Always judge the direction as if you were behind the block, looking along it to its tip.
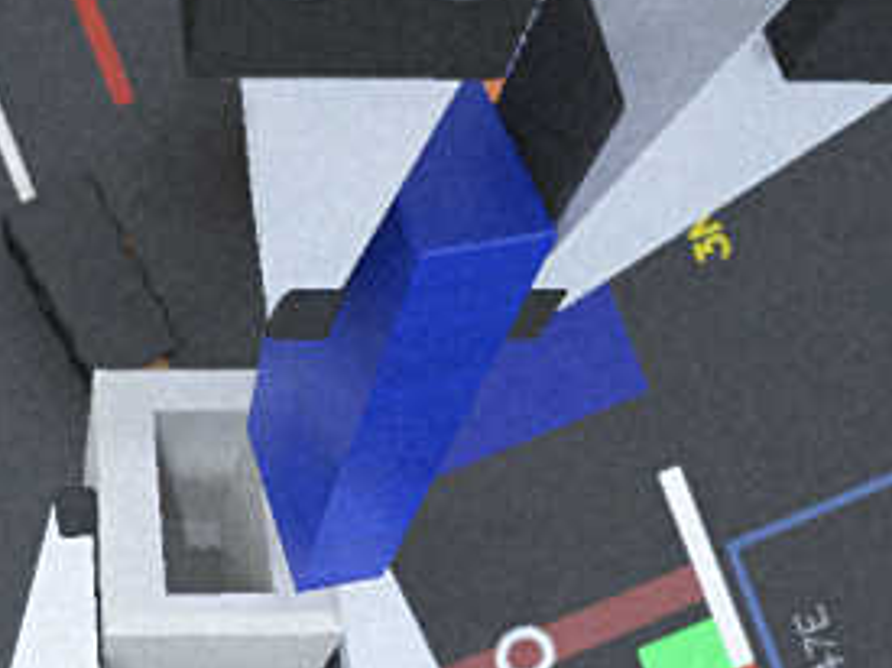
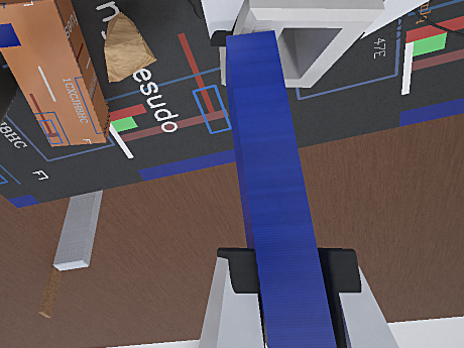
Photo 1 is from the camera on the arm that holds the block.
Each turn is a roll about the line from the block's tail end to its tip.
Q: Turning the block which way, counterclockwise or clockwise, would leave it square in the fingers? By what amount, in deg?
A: 9° clockwise

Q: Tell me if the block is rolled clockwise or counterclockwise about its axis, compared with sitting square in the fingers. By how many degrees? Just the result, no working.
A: 9° counterclockwise
